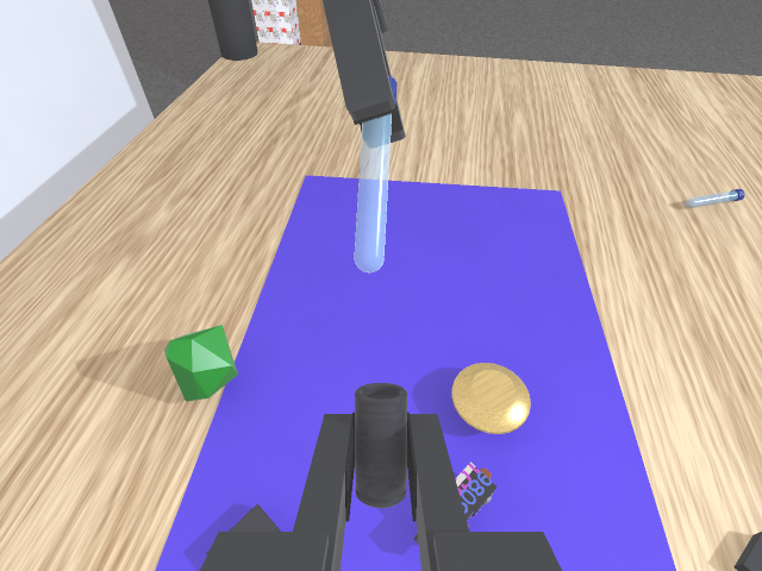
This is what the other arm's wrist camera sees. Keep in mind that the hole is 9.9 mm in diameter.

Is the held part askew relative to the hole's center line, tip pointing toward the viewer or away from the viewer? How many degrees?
Toward, 11 degrees
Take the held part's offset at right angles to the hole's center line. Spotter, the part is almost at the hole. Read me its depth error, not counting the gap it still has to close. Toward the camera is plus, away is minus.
-12.8 mm
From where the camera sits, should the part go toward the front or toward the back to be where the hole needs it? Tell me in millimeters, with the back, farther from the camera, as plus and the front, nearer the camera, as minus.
-12.8 mm
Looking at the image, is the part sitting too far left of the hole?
Yes
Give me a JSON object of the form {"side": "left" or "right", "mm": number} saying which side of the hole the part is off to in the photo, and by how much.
{"side": "left", "mm": 3.2}
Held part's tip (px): [368, 272]
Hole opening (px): [381, 391]
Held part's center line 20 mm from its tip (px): [372, 200]
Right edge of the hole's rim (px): [400, 390]
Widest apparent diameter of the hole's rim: 39 px
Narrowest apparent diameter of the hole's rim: 14 px
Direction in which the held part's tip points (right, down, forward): [-0.05, 0.99, -0.09]
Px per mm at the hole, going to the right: 4.0
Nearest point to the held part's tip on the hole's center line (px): [381, 276]
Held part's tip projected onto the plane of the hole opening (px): [368, 375]
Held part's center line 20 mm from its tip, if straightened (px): [368, 197]
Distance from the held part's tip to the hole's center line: 13.2 mm
